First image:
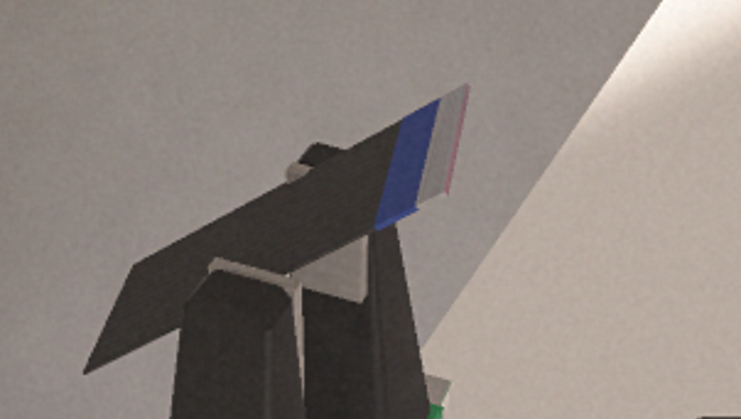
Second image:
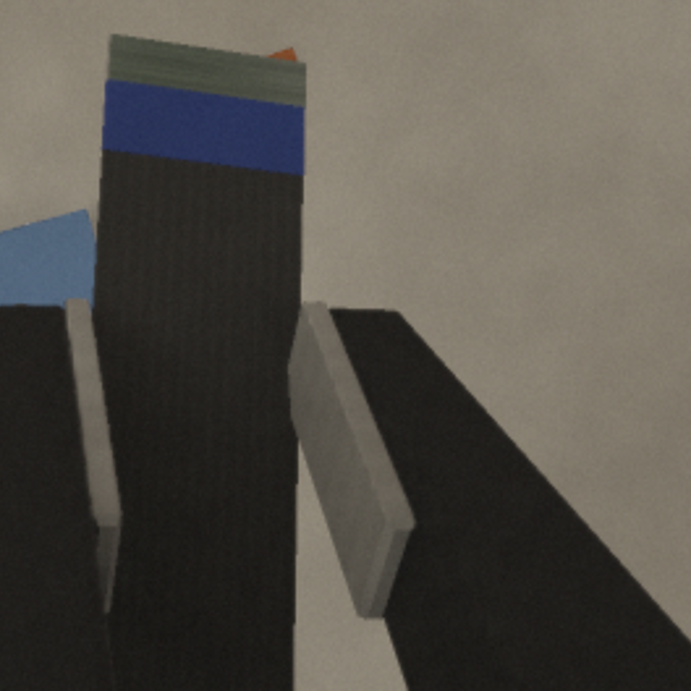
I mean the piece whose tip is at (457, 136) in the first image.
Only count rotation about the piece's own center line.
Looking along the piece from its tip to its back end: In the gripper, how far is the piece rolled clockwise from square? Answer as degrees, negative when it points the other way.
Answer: -12
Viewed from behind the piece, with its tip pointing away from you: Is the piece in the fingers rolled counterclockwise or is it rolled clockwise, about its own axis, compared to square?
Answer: Clockwise
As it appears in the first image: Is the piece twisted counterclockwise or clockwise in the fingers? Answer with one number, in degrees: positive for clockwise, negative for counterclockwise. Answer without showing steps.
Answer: -12
